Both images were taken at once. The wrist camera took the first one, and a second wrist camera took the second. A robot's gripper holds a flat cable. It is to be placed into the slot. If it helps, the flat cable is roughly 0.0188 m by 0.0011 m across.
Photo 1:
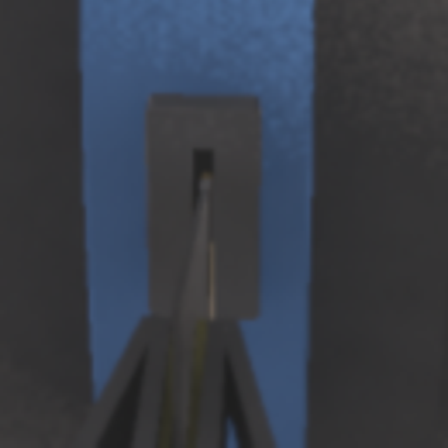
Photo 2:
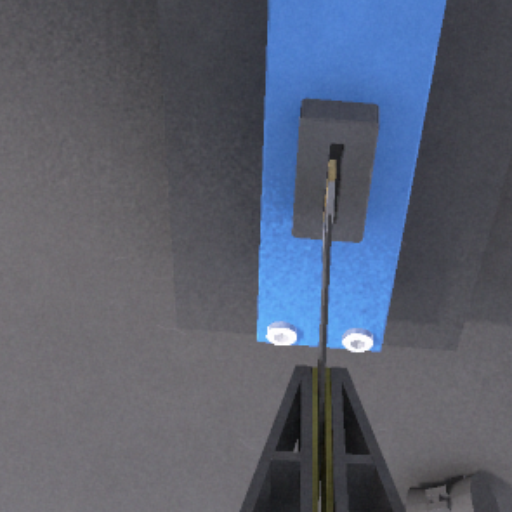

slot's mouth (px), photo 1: (203, 221)
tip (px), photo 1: (208, 245)
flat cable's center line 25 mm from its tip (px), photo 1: (197, 307)
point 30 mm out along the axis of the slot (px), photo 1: (194, 357)
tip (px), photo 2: (329, 186)
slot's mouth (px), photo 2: (332, 185)
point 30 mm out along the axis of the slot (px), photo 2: (325, 329)
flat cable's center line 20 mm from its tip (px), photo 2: (324, 296)
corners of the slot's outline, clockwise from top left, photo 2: (330, 144), (343, 145), (335, 222), (322, 221)
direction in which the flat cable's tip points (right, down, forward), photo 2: [0.06, -0.83, 0.55]
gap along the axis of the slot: 0.25 cm
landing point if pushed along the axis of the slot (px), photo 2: (330, 176)
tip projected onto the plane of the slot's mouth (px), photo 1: (208, 236)
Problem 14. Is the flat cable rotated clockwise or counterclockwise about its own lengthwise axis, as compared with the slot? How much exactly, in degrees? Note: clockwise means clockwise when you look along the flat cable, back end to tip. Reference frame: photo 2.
0°
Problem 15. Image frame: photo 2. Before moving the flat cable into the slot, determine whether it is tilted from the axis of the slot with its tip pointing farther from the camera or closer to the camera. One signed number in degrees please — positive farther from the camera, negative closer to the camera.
-14
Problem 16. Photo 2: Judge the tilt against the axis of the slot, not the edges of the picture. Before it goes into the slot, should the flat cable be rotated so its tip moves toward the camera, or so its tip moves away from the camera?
It should be rotated so its tip moves away from the camera.
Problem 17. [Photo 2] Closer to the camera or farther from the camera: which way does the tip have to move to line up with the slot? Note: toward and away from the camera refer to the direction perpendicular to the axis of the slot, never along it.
farther
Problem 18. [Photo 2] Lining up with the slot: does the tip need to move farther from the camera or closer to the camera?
farther
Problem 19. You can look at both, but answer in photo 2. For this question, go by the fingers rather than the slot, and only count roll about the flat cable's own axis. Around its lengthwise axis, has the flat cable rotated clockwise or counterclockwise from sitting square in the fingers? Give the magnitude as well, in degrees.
0°
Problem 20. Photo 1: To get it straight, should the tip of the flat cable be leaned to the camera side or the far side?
Lean it 14° to the camera side.
